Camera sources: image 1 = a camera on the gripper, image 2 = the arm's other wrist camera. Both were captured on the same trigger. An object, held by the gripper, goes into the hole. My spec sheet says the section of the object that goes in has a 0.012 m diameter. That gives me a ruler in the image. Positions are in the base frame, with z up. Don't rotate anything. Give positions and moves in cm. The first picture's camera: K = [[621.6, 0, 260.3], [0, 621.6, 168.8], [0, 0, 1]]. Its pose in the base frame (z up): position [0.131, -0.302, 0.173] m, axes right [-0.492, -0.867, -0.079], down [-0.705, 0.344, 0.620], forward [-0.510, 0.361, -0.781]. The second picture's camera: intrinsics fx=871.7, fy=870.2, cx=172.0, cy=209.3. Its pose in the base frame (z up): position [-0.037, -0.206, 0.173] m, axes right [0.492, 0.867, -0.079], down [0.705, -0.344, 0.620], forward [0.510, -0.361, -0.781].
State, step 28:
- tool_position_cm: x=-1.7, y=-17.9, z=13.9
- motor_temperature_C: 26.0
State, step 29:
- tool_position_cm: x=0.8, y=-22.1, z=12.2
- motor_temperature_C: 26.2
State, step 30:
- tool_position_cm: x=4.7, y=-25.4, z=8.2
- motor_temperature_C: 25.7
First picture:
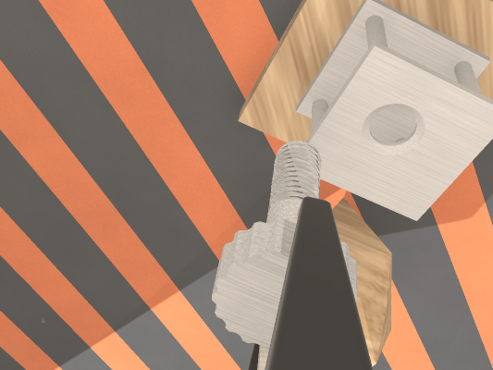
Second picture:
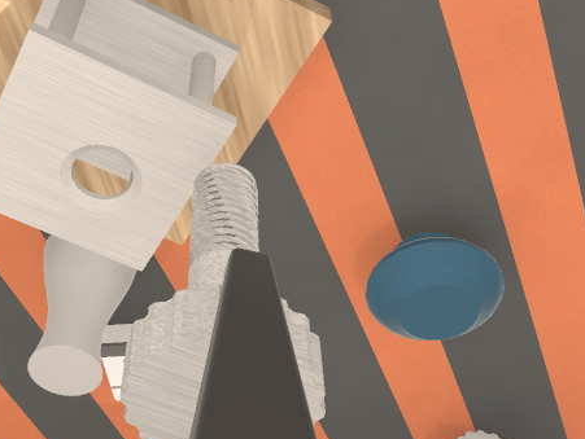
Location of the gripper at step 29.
x=0.8, y=-22.1, z=12.2

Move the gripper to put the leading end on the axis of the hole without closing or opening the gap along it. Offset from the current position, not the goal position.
x=-0.8, y=-2.4, z=0.0
